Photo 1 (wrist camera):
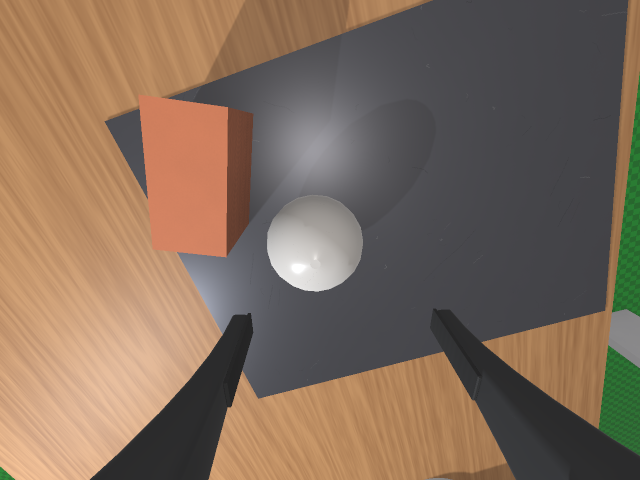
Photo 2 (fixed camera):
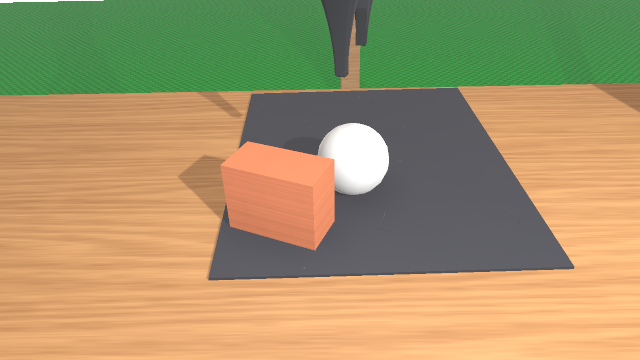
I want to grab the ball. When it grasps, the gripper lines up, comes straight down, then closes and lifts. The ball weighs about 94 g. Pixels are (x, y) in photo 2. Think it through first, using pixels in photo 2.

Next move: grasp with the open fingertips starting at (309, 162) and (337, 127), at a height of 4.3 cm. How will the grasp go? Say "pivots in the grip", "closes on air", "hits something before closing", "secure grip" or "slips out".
Way in: clear.
The fingers overlap it by 1.2 cm from their tips.
They meet a corner or a slope.
That's too steep for friction to hold.
Answer: slips out
